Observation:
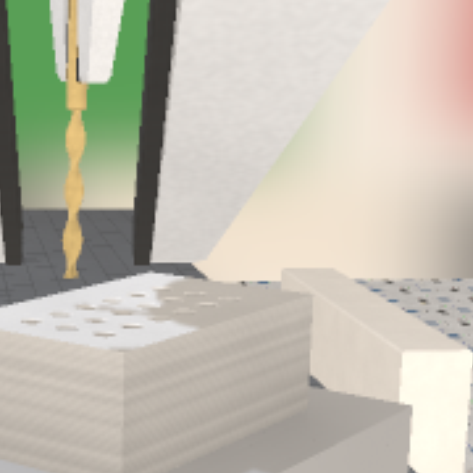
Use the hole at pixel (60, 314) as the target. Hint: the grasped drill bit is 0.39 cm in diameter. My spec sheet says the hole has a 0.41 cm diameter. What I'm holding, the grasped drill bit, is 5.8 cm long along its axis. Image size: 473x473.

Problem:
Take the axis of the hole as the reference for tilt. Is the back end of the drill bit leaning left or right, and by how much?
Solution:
Right, 2°

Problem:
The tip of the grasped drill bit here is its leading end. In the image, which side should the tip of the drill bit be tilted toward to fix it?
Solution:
Right

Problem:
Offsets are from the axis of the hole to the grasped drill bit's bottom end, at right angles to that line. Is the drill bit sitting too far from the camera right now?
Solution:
Yes

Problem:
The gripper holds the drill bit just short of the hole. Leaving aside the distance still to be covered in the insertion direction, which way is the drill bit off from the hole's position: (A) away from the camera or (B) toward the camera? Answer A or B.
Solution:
A

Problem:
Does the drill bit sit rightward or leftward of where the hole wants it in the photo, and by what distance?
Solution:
Rightward, 2.0 mm

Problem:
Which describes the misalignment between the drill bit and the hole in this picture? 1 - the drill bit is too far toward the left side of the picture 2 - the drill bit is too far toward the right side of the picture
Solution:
2
